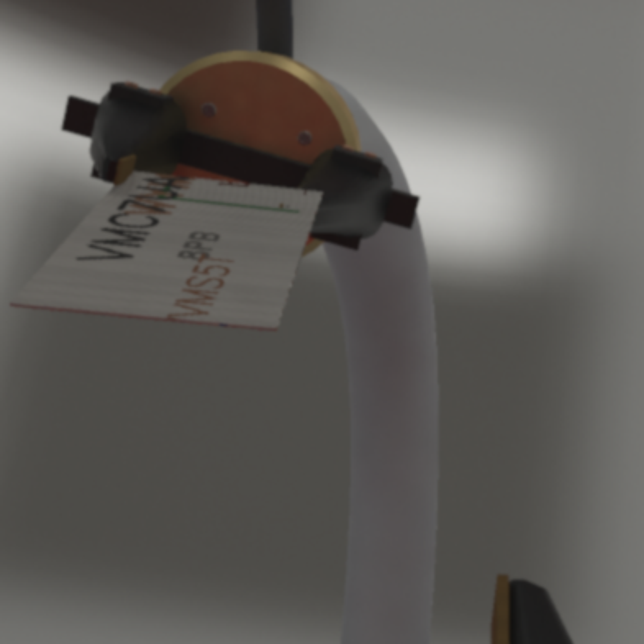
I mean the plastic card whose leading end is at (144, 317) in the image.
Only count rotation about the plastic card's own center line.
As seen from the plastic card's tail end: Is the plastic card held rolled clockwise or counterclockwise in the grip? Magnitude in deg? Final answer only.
clockwise, 10°

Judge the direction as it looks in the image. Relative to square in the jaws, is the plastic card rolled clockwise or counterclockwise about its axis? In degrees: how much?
counterclockwise, 10°

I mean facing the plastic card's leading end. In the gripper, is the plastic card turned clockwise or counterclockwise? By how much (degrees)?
counterclockwise, 10°

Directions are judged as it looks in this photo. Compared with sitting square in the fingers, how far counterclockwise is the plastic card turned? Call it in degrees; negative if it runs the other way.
10
